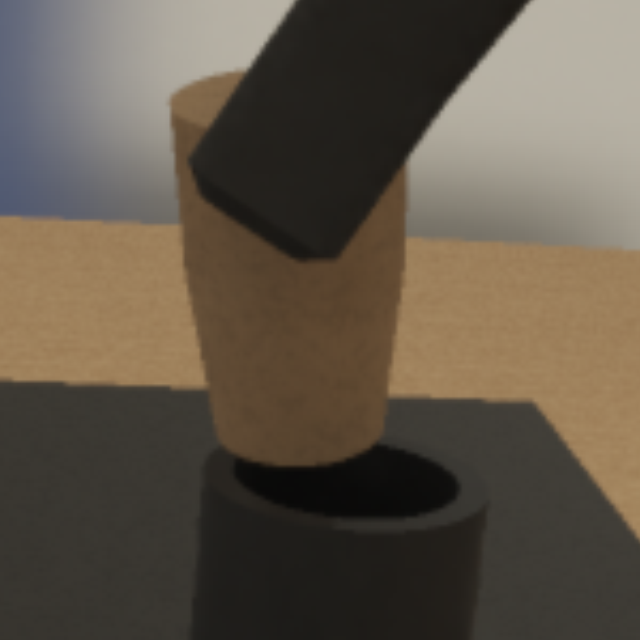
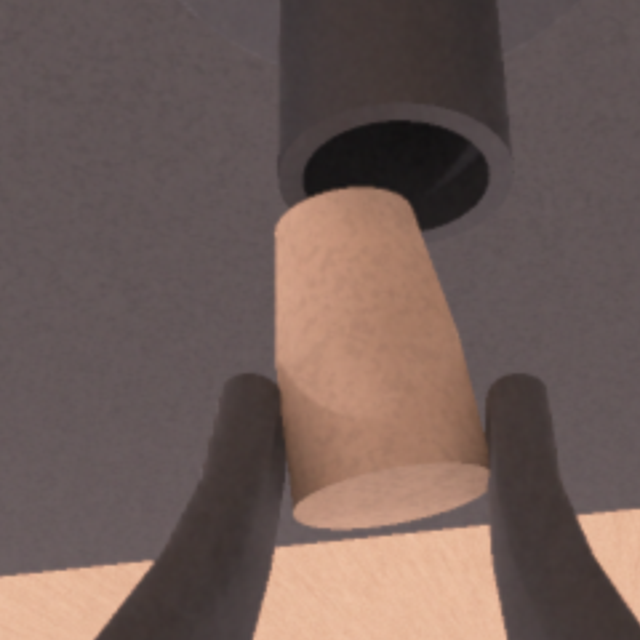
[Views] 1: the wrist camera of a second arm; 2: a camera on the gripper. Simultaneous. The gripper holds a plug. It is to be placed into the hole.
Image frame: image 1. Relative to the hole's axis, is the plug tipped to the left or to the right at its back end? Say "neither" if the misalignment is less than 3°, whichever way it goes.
Left
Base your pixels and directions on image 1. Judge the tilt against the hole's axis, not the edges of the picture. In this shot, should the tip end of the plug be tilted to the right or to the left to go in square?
It should be tilted to the left.
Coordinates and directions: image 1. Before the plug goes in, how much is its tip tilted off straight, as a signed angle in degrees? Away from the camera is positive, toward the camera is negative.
+8°
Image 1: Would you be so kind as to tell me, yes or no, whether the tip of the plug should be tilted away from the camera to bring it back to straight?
No
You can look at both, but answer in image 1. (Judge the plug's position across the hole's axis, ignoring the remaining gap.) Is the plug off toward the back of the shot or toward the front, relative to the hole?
Toward the back
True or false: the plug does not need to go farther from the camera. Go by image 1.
True
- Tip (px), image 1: (299, 427)
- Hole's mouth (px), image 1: (346, 476)
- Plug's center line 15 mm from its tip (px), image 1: (295, 282)
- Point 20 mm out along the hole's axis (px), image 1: (365, 269)
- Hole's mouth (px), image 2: (396, 181)
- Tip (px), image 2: (344, 225)
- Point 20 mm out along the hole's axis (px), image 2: (403, 336)
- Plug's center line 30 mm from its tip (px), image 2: (389, 470)
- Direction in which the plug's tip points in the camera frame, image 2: [-0.18, -0.92, 0.34]
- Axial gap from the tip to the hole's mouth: 2.3 mm
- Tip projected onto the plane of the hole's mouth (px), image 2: (344, 209)
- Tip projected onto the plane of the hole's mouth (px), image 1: (297, 449)
